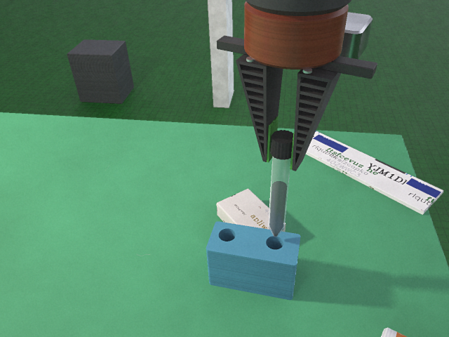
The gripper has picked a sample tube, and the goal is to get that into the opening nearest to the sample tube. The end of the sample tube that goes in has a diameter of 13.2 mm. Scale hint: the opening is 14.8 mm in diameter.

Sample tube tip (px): (275, 235)
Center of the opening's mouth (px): (274, 242)
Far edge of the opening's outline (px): (275, 236)
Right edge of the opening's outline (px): (283, 243)
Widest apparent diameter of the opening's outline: 18 px
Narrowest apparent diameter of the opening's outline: 13 px
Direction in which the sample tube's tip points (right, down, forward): [0.02, 0.79, 0.62]
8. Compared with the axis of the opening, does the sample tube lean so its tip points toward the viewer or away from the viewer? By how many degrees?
0 degrees
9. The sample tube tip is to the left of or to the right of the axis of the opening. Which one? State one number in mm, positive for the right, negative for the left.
0.2
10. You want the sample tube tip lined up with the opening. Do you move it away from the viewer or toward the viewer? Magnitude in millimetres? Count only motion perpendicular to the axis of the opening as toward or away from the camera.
3.1 mm toward
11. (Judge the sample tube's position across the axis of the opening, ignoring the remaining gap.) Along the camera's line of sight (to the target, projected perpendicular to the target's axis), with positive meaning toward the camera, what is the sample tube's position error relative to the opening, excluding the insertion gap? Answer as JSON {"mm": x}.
{"mm": -3.1}
